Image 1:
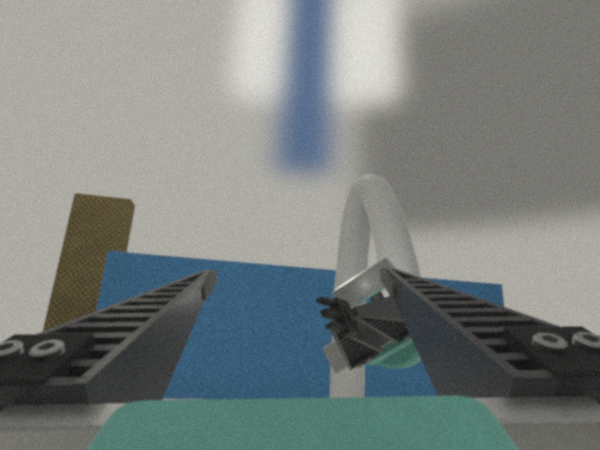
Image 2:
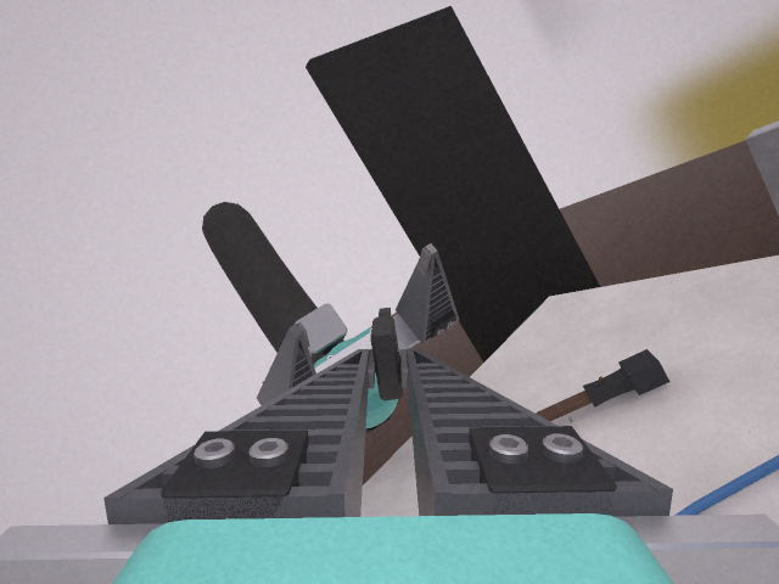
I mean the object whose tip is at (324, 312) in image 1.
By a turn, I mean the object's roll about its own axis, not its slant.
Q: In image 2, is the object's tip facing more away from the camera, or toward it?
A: away

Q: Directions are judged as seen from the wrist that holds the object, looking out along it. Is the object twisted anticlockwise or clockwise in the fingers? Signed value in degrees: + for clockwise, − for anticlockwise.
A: -7.4

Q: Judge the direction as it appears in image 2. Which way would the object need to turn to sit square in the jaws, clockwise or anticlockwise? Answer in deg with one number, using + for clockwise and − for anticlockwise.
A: 7.4
